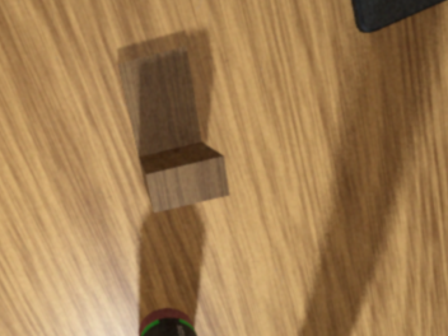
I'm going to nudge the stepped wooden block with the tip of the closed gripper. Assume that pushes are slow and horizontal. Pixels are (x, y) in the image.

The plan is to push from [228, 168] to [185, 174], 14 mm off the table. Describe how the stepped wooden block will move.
It slides, and turns clockwise by about 25° (seen from above).
